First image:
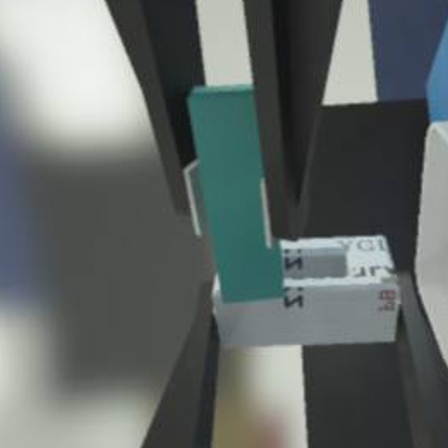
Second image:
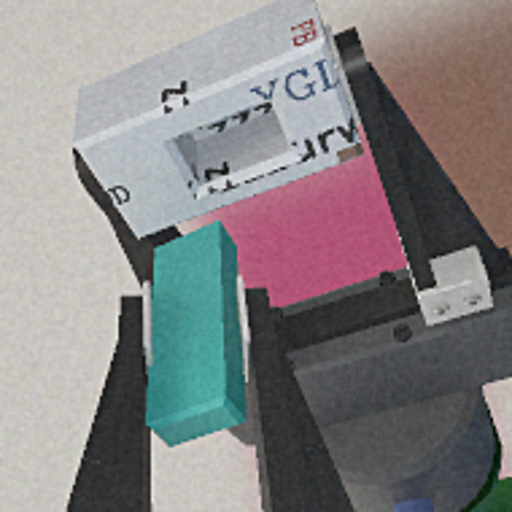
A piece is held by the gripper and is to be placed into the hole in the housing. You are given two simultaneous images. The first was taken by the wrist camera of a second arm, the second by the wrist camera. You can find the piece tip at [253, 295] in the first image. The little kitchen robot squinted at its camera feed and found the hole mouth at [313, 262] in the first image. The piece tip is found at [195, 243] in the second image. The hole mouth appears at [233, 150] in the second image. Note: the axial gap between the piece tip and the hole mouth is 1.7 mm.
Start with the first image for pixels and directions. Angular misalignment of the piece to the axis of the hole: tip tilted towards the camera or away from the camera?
towards

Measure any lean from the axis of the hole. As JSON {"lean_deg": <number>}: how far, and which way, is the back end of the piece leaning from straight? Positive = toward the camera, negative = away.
{"lean_deg": -4}

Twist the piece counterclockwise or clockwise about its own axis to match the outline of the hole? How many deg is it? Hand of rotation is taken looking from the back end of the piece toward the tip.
clockwise, 5 degrees

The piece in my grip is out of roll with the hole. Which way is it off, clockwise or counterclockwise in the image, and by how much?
Counterclockwise, by 5°.

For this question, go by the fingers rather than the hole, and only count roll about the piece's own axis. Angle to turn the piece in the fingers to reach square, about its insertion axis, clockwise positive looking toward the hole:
+27°

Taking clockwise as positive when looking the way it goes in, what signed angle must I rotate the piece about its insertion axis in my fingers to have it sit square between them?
27°

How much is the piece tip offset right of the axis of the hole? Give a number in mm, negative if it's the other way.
-15

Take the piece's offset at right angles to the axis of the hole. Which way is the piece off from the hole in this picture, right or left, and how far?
Left, 15 mm

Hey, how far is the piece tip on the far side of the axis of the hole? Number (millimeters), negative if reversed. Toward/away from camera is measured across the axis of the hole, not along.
-15

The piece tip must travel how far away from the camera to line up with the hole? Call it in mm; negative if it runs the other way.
+15
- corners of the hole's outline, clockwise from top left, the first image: [278, 252], [346, 249], [350, 272], [278, 275]
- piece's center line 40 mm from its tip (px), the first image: [231, 118]
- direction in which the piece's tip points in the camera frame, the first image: [0.03, 0.81, 0.58]
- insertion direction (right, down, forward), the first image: [0.02, 0.78, 0.63]
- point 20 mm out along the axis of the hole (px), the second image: [241, 225]
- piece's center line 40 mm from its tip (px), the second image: [196, 400]
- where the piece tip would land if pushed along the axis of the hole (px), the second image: [195, 238]
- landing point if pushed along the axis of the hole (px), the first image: [254, 300]

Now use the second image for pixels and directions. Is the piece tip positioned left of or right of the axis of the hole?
left

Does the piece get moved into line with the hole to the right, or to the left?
right
